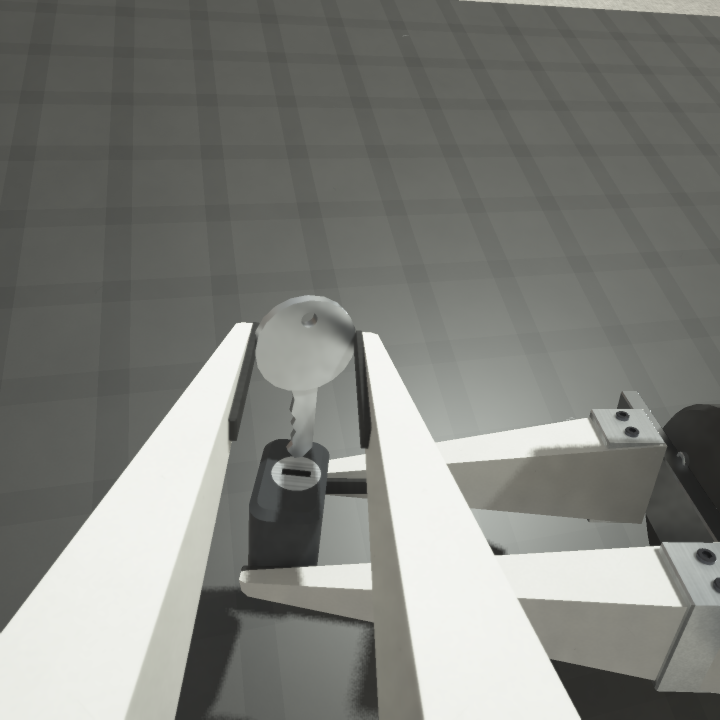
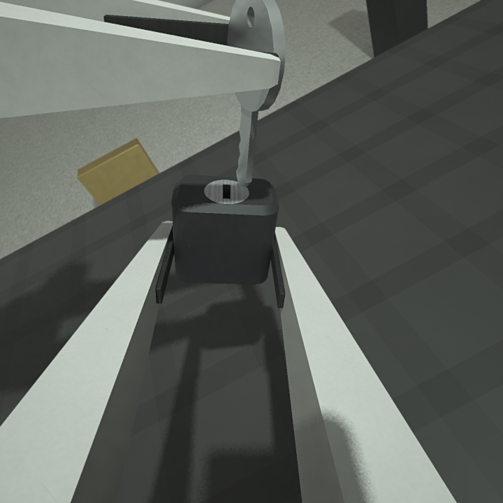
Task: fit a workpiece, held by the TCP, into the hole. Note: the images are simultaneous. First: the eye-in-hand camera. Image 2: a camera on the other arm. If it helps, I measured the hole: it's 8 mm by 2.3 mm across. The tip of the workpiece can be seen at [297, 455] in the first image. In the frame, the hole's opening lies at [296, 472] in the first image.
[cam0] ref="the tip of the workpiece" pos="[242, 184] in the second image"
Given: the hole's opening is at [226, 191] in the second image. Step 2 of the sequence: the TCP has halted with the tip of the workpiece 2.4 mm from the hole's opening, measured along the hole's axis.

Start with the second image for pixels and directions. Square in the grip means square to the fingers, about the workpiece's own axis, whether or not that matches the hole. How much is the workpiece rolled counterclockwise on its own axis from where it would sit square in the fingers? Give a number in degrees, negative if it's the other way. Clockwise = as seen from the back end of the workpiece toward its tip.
19

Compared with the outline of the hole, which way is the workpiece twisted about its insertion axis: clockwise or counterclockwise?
It's twisted counterclockwise.

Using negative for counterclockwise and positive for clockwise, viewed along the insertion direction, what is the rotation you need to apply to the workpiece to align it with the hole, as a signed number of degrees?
+23°

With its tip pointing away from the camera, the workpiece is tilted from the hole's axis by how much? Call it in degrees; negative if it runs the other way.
0

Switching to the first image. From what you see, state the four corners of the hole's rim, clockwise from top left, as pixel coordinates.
[282, 468], [311, 471], [310, 477], [281, 474]

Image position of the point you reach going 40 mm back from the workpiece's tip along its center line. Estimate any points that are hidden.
[306, 330]

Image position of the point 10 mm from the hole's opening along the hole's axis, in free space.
[298, 445]

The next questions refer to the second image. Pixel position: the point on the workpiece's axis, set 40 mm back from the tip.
[254, 35]

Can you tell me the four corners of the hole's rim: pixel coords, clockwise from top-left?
[223, 184], [230, 184], [230, 199], [222, 198]

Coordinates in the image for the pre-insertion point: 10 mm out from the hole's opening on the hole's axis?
[228, 161]

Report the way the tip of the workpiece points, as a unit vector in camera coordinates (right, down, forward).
[-0.09, 0.76, 0.65]

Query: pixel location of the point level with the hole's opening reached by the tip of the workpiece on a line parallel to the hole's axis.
[241, 191]

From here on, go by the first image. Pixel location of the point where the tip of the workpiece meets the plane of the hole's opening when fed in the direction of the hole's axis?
[297, 461]
